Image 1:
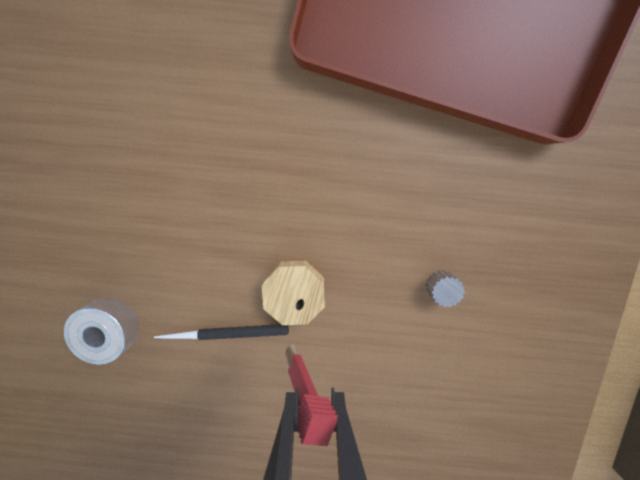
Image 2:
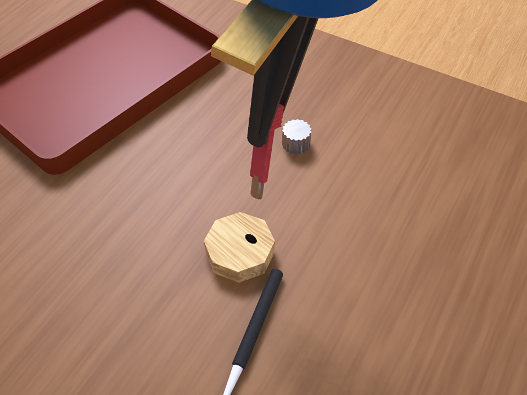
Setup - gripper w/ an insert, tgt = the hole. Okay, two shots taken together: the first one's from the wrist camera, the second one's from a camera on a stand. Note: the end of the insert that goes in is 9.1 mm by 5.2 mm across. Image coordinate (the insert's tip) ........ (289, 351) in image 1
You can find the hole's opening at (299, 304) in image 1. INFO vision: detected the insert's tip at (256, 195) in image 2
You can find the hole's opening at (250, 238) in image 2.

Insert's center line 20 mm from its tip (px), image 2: (259, 169)
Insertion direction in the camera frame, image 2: [0.01, 0.60, 0.80]
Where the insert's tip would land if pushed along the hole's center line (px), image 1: (297, 312)

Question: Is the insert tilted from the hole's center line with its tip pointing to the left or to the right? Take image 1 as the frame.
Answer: Left

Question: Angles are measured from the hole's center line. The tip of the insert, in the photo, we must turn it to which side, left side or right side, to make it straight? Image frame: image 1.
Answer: right
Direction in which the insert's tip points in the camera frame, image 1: [-0.26, -0.20, 0.94]

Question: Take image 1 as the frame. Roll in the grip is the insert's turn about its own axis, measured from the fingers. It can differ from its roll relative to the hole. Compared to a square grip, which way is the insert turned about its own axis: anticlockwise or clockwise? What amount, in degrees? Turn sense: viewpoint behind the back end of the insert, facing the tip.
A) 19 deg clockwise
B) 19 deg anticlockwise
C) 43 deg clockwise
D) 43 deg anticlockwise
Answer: A
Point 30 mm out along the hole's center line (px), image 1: (296, 322)
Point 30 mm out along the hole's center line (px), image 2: (249, 213)
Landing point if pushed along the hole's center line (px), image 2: (257, 243)

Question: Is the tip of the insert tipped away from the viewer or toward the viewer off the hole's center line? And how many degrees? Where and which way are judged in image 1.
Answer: 4 deg away

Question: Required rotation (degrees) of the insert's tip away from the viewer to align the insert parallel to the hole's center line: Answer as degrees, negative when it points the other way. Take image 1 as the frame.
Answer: -4

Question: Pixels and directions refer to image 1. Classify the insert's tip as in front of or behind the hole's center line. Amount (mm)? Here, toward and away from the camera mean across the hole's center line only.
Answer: 6.1 mm behind

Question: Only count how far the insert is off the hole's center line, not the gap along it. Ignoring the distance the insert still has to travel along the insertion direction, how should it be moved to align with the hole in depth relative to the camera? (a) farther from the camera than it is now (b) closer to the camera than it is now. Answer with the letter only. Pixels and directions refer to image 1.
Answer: b
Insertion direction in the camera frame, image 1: [0.04, -0.22, 0.98]
